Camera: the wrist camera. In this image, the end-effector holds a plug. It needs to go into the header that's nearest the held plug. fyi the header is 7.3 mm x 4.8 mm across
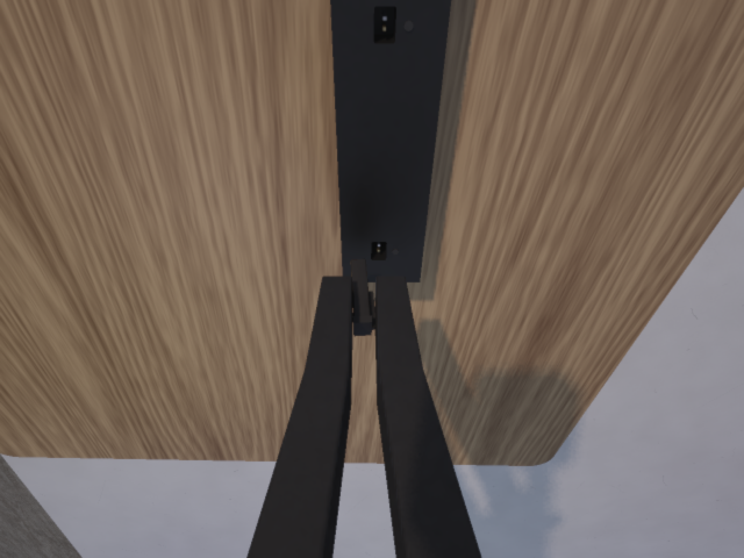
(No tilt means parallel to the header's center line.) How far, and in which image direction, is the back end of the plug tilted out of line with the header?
3.3° to the right
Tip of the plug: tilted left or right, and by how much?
Left by 3.3°
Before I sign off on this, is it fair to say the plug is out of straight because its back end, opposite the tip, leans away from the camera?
Yes
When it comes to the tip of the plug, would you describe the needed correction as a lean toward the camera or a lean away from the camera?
Away
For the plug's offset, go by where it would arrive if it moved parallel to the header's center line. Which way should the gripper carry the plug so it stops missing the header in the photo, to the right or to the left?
It should carry it to the right.
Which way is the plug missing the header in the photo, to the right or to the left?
It's missing it to the left.
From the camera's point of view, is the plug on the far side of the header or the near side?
The near side
